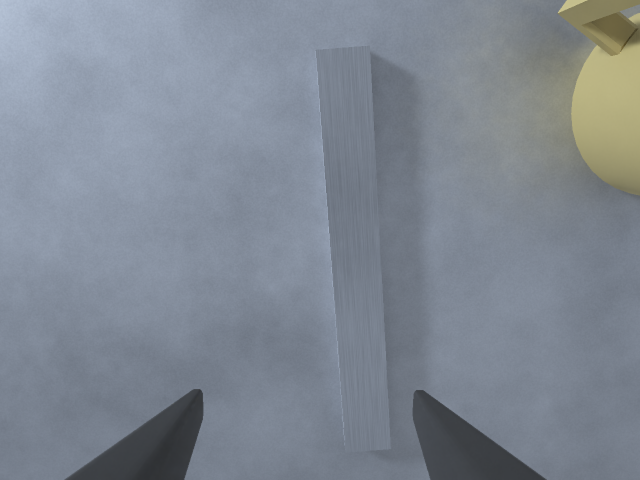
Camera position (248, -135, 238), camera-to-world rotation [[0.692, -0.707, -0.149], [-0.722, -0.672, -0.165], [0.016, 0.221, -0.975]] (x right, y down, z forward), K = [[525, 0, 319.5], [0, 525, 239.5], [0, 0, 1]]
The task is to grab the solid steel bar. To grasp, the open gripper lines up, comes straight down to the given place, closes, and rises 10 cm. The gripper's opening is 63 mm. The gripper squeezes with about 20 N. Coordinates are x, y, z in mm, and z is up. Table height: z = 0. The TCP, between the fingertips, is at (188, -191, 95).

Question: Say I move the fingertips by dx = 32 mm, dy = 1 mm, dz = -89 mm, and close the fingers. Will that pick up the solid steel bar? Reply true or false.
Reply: true
